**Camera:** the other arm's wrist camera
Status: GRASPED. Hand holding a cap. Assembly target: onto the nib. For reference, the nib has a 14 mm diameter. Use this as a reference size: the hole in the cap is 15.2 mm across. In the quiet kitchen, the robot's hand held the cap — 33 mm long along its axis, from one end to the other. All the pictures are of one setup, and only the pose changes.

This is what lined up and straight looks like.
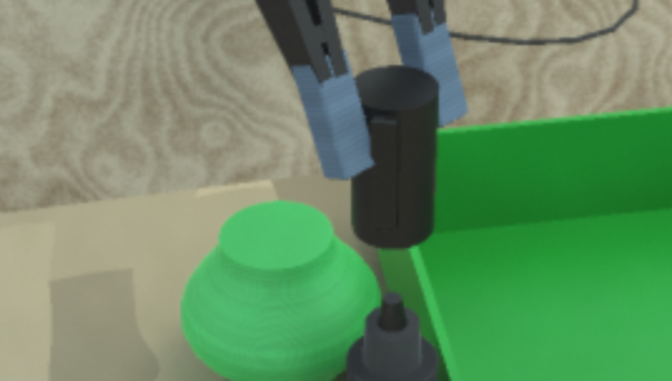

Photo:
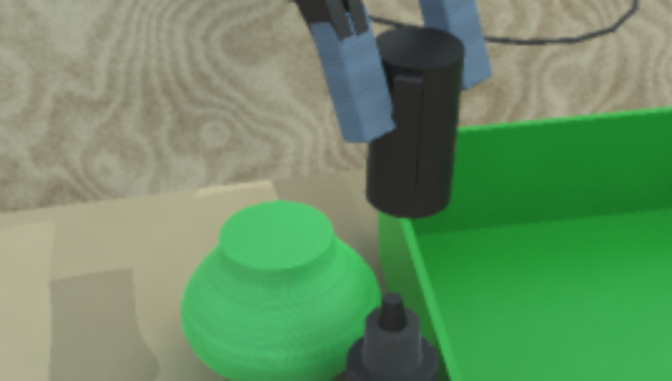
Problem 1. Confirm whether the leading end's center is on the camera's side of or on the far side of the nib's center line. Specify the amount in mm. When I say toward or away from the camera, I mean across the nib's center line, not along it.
camera's side, 2.8 mm
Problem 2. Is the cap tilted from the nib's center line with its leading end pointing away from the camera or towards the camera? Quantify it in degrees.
towards, 1°
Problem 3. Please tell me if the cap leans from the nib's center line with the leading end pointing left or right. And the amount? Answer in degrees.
left, 2°
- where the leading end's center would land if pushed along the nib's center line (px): [406, 306]
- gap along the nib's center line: 30.0 mm
